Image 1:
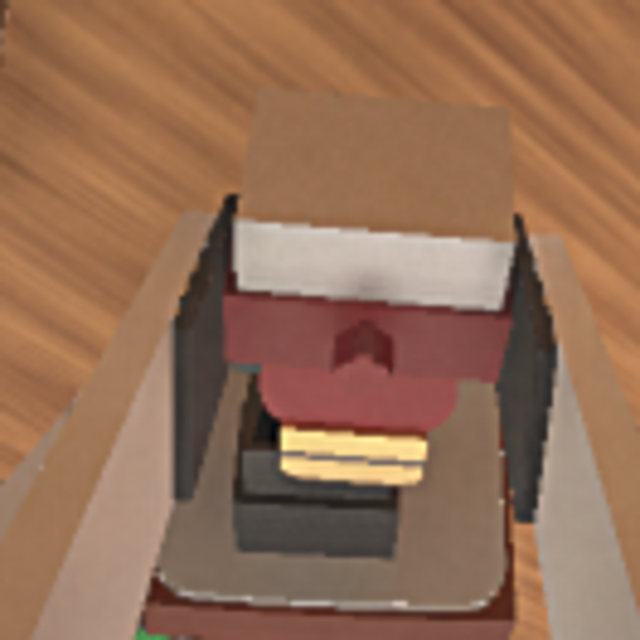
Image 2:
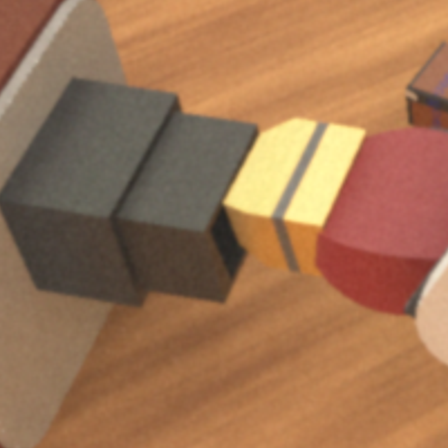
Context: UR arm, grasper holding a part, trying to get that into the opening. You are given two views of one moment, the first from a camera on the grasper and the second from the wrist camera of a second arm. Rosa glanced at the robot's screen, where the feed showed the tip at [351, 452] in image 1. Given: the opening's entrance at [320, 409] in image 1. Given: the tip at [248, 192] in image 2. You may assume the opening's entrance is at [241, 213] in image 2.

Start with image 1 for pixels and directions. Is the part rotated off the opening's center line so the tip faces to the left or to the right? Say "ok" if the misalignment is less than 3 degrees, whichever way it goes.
ok

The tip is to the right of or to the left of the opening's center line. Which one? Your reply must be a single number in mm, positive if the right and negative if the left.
+5.1

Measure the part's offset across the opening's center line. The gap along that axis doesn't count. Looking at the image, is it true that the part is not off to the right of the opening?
No

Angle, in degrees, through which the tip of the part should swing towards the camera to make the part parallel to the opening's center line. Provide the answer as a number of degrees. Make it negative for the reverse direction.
0.0

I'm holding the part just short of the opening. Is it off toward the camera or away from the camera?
It's off toward the camera.

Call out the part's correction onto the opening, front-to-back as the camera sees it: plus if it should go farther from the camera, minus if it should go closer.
+10.8 mm

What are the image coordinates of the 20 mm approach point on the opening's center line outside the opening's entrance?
[322, 333]

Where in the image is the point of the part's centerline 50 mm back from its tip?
[373, 231]

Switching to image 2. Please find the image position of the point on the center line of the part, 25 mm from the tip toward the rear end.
[411, 220]

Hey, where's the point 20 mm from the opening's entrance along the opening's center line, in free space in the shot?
[364, 233]

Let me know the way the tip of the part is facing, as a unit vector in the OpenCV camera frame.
[-0.98, -0.18, 0.12]

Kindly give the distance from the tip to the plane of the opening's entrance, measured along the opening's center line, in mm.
4.9 mm

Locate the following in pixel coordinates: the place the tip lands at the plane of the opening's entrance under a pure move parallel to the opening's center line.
[216, 187]

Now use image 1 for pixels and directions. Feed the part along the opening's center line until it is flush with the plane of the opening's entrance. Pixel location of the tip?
[350, 469]
